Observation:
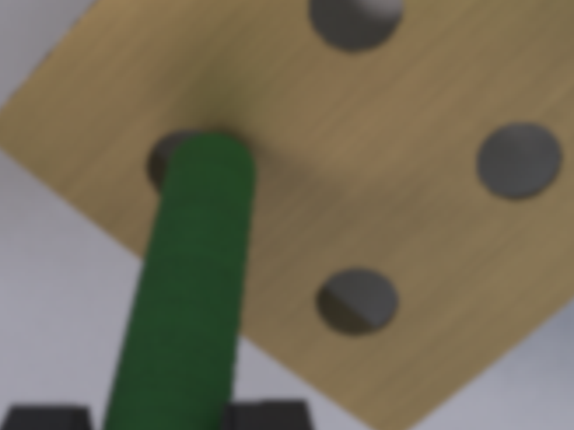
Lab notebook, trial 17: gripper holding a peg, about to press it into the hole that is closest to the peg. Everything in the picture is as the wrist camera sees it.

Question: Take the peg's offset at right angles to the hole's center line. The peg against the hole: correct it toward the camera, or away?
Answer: away
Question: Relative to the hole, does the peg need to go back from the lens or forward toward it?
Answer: Back from the lens, 2 mm.
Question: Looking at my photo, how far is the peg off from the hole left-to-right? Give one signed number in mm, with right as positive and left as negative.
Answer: +4 mm
